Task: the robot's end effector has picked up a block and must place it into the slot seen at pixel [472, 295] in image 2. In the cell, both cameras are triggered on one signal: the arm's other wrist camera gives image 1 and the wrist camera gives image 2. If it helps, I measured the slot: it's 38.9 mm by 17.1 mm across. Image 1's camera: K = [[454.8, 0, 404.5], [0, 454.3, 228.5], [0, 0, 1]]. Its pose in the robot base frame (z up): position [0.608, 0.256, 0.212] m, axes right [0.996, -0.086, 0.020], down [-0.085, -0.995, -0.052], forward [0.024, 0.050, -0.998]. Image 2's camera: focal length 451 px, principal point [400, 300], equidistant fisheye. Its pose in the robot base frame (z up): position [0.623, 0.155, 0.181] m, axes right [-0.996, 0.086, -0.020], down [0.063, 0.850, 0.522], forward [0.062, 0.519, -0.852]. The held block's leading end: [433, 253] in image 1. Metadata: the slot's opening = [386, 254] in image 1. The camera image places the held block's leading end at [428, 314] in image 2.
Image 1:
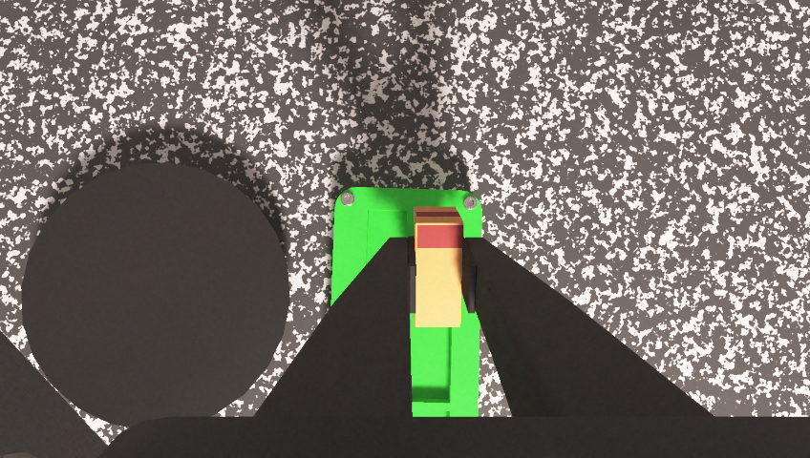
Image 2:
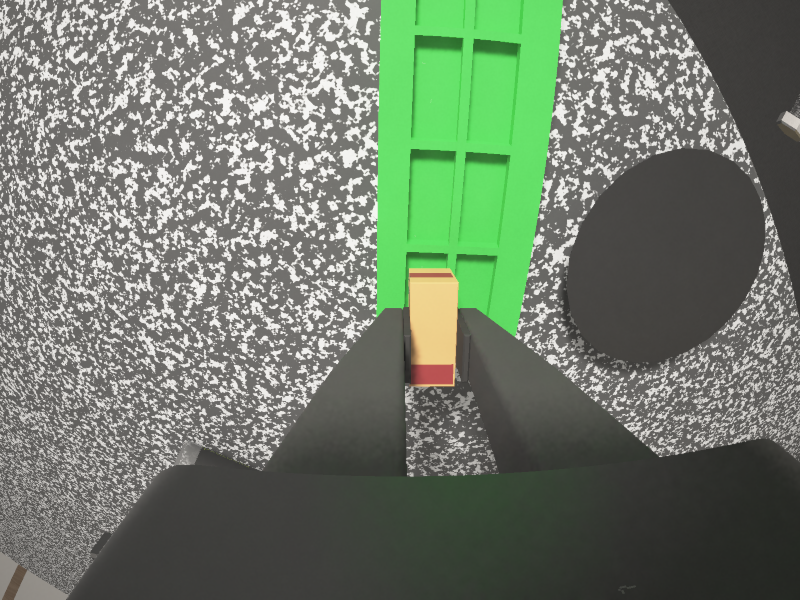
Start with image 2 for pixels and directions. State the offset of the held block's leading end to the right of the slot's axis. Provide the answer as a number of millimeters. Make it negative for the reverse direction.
-19
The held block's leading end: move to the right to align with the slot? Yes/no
yes
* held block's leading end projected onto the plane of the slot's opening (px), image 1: [431, 253]
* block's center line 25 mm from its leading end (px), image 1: [438, 274]
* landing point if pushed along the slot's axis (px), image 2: [427, 296]
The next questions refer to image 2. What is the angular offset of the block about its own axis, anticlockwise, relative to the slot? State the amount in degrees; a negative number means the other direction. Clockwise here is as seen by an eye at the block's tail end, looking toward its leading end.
+2
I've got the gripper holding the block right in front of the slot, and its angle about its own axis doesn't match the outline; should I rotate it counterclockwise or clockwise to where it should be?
Rotate it 2° clockwise.
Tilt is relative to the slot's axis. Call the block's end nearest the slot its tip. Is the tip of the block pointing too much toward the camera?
No
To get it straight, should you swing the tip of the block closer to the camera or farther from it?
closer
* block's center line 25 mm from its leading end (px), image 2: [432, 334]
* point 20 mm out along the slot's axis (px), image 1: [385, 255]
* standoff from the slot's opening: 14 mm
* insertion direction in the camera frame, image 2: [0.02, -0.52, 0.85]
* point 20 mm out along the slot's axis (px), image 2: [478, 321]
